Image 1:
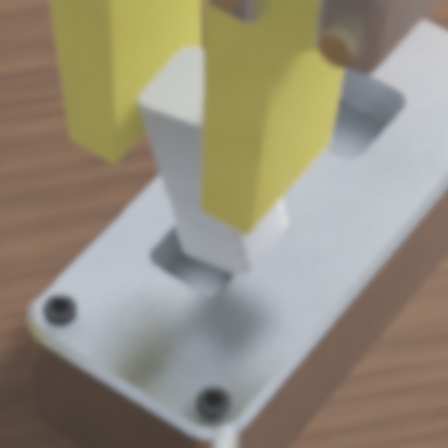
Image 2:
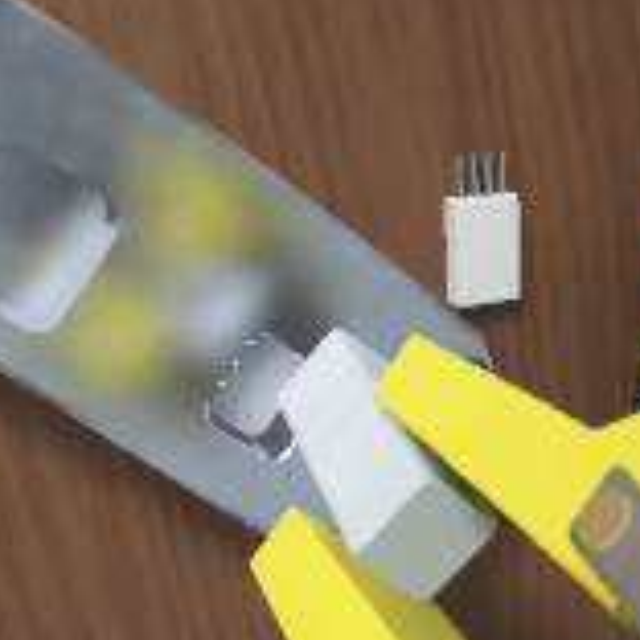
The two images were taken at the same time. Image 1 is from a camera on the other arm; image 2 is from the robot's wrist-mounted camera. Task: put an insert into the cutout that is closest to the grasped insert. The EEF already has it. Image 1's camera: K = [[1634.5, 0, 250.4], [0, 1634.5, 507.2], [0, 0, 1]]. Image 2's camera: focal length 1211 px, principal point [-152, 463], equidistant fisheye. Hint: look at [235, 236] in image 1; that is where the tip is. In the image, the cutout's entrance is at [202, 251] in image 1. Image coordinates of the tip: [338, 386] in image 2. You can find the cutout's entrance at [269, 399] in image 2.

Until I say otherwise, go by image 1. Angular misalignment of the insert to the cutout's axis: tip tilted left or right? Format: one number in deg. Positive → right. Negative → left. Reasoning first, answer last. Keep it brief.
Tip at [235, 236]
30 mm back along its center line: [196, 89]
If it were straight, that would be at [242, 93]
The difference has a component of 46.2 px left
At about 7.38 px/mm, that's 46.2 / 7.38 = 6.3 mm
Its tail end leans asin(6.3 / 30) = 12° that way, so its tip points right
Answer: +12
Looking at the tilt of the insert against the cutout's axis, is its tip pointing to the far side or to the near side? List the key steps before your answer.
If it were straight, the insert would be seen about 40° from end-on
It's seen about 43° from end-on
Its tail end leans 43 - 40 = 3° to the far side, so its tip points to the near side
Answer: Near side
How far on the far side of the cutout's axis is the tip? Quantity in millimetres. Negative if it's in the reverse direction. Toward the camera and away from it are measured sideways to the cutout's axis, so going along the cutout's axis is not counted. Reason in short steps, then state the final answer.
Image 1: tip at [235, 236], cutout at [202, 251]
Image 2: tip at [338, 386], cutout at [269, 399]
Let g be the gap along the axis, d the offset away from image 1's camera, and s the offset to the right in image 1
s ≈ 5.0 mm
In image 1 it looks 2.2 mm out along the axis: 0.63 g + 0.78 d - 0.01 s = 2.2
In image 2 it looks 4.8 mm out along the axis: 0.45 g - 0.63 d - 0.63 s = 4.8
Solving: g = 10.2 mm, d = -5.3 mm
Answer: -5.3
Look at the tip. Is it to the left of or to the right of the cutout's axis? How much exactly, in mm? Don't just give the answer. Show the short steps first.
Tip at [235, 236], cutout at [202, 251]
Gap along the axis ≈ 10.2 mm
Pushed straight in, it lands at [233, 278]
Its miss has a component of 31.9 px right
Scale that way ≈ 6.36 px/mm
Offset = 31.9 / 6.36 = 5.0 mm
Answer: Right, 5.0 mm
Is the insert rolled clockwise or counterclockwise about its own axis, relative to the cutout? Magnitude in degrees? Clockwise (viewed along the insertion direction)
Counterclockwise, 1°
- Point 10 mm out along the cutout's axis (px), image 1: [203, 209]
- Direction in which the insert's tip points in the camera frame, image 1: [0.17, 0.53, 0.83]
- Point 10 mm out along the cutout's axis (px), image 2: [294, 426]
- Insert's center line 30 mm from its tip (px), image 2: [424, 538]
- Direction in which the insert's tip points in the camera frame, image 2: [0.03, -0.56, 0.83]
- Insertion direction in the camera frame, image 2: [0.00, -0.37, 0.93]
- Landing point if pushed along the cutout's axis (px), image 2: [310, 361]
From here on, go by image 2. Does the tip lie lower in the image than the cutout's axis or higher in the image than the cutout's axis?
Higher
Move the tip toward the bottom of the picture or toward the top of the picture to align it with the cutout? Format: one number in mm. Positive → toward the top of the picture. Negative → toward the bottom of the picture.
-5.3
